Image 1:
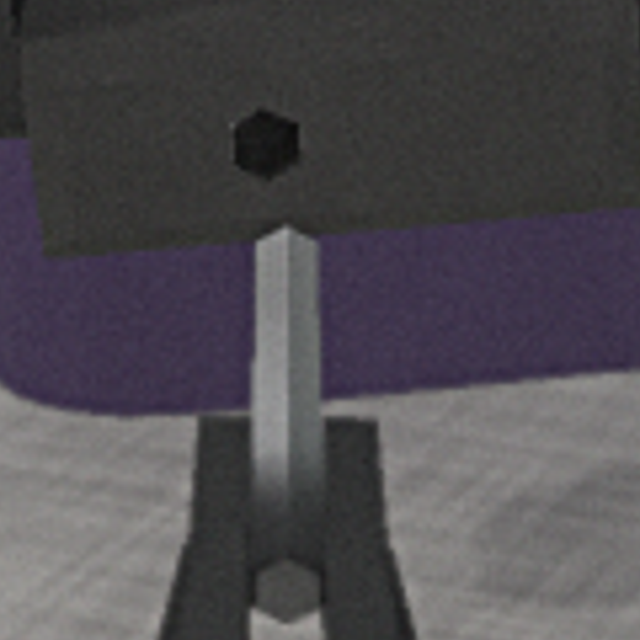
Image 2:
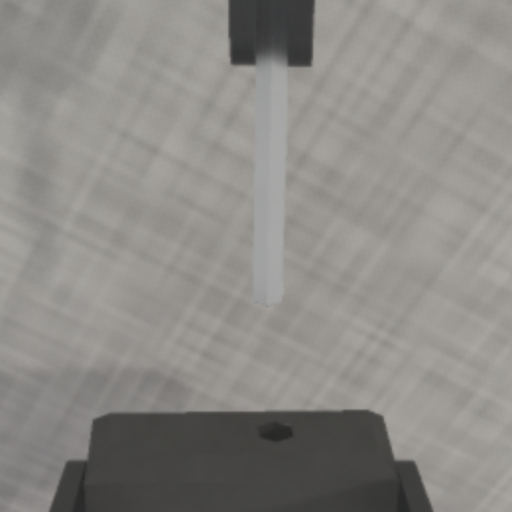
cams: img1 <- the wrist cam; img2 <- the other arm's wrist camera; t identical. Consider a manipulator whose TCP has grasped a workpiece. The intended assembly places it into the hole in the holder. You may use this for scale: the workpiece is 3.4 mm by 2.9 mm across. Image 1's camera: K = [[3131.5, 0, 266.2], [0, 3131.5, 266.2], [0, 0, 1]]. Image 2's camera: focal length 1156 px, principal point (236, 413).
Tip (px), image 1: (286, 256)
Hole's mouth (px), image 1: (265, 146)
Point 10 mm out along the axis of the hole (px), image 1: (264, 216)
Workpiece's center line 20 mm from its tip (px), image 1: (287, 437)
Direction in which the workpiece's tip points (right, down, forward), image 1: [0.01, -0.39, 0.92]
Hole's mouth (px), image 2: (275, 431)
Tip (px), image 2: (267, 299)
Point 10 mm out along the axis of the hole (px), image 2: (277, 351)
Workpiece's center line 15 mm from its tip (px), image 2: (270, 158)
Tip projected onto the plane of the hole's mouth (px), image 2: (264, 432)
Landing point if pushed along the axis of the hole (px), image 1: (286, 139)

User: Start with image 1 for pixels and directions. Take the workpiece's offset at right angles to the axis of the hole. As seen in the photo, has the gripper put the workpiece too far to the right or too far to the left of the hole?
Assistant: It has put it too far to the right.
